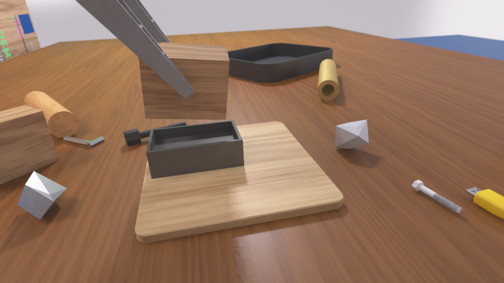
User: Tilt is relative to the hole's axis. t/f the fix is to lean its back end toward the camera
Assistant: false
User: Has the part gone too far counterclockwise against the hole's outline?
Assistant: No
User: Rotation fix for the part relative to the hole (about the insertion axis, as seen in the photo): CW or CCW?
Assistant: CCW
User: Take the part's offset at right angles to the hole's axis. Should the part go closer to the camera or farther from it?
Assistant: Closer
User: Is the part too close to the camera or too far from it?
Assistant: Too far
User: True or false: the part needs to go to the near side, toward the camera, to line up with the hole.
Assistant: True
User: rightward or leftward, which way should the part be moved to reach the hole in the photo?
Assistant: rightward
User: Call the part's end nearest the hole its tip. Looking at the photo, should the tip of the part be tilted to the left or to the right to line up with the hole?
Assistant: To the right.
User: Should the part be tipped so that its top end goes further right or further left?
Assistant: left
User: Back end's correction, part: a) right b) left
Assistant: b
